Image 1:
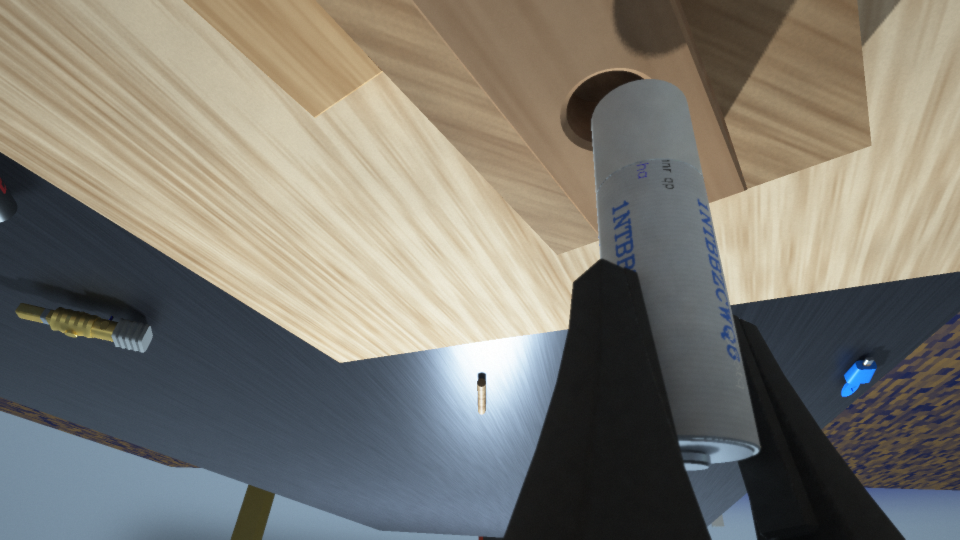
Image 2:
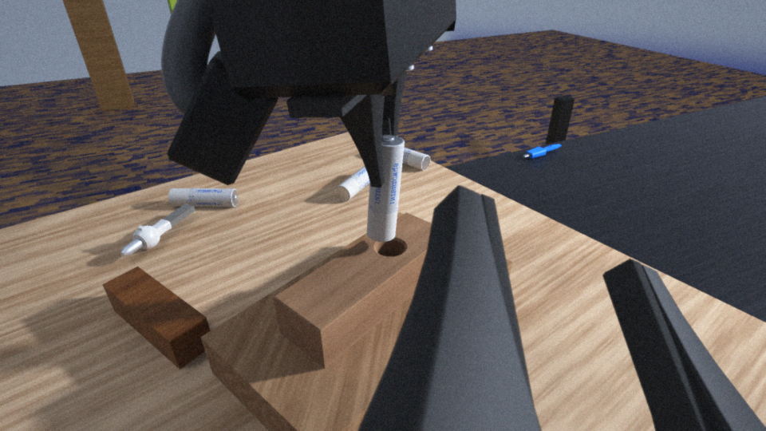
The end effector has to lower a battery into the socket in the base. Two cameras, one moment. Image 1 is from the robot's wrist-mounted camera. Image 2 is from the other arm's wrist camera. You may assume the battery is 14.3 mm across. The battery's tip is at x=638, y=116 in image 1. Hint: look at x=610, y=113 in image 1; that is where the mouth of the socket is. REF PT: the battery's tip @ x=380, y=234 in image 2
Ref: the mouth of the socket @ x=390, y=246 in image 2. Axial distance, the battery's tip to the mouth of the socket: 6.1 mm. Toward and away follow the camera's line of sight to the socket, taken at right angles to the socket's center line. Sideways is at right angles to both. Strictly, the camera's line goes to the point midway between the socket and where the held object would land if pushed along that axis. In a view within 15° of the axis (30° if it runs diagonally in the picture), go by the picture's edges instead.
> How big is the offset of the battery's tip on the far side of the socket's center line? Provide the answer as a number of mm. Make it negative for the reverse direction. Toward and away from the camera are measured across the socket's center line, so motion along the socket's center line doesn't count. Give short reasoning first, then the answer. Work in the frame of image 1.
Image 1: tip at x=638, y=116, socket at x=610, y=113
Image 2: tip at x=380, y=234, socket at x=390, y=246
Let g be the gap along the axis, d the offset away from image 1's camera, and s the offset to the right in image 1
s ≈ 4.2 mm
In image 1 it looks 1.3 mm out along the axis: 0.61 g + 0.79 d - 0.03 s = 1.3
In image 2 it looks -4.8 mm across the axis (right is positive): 0.83 d - 0.55 s = -4.8
Solving: g = 6.2 mm, d = -3.0 mm
So: -3.0
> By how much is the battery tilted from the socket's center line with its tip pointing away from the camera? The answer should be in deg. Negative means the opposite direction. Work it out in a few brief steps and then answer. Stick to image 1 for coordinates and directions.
Tip at x=638, y=116
50 mm back along its center line: x=683, y=453
If it were straight, that would be at x=695, y=444
The difference has a component of 10.3 px away from the camera
At about 2.7 px/mm, that's 10.3 / 2.7 = 3.8 mm
Its rear end leans asin(3.8 / 50) = 4° that way, so its tip points toward the camera
So: -4
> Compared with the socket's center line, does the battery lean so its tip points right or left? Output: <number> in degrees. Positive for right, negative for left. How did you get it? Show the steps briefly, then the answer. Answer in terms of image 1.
Tip at x=638, y=116
50 mm back along its center line: x=683, y=453
If it were straight, that would be at x=695, y=444
The difference has a component of 12.3 px left
At about 10.71 px/mm, that's 12.3 / 10.71 = 1.1 mm
Its rear end leans asin(1.1 / 50) = 1° that way, so its tip points right
So: 1
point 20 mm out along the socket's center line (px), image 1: x=620, y=199
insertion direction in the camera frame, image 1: [0.07, -0.82, 0.56]
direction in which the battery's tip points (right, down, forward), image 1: [0.07, -0.87, 0.49]
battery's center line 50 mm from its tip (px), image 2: x=388, y=139
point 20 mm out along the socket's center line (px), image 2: x=390, y=212
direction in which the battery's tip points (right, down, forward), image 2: [-0.07, 0.86, 0.51]
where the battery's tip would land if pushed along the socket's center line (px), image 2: x=381, y=244
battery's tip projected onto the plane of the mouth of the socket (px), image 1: x=633, y=92
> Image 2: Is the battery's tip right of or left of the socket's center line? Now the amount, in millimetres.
left, 4.8 mm
